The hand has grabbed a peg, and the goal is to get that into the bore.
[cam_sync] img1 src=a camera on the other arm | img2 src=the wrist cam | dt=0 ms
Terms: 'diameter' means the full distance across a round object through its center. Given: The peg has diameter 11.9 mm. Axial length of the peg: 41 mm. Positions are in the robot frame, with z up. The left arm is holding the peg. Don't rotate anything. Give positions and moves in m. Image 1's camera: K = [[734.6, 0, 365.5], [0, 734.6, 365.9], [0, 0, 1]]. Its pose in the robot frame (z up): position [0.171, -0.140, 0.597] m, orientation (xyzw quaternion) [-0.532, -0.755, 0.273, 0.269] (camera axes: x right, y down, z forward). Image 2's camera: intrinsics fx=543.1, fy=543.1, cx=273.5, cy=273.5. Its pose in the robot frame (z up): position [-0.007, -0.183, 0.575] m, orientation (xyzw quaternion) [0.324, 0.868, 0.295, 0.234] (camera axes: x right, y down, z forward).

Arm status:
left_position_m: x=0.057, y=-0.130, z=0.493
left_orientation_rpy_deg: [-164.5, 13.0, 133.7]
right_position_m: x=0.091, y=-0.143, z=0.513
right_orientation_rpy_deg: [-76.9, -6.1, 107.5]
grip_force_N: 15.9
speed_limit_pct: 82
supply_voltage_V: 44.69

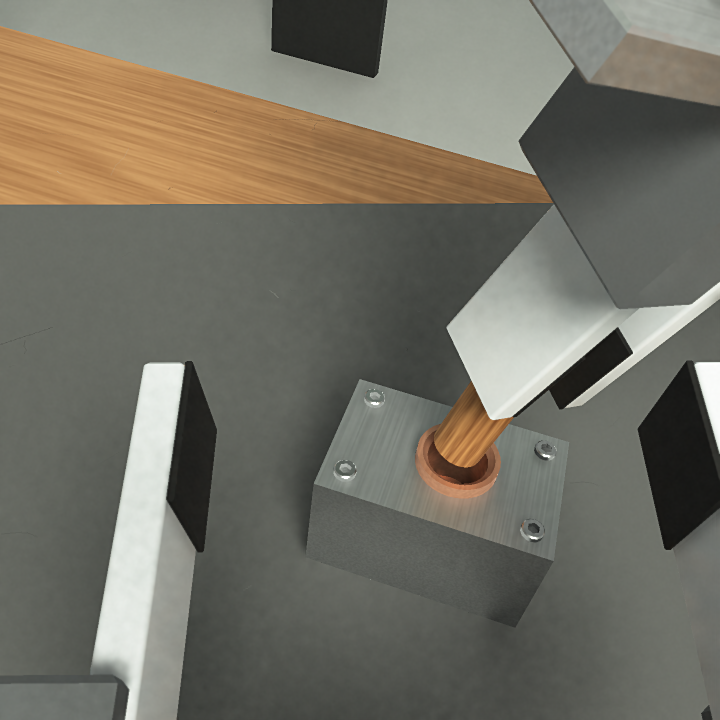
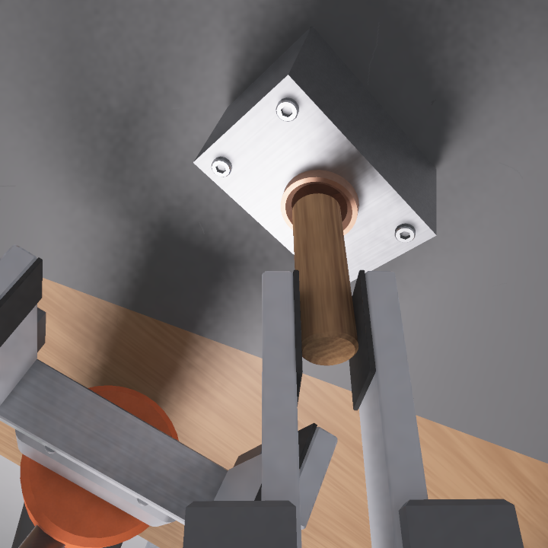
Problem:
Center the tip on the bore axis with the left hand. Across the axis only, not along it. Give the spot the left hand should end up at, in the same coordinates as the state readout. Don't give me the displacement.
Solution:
x=0.058, y=-0.129, z=0.493
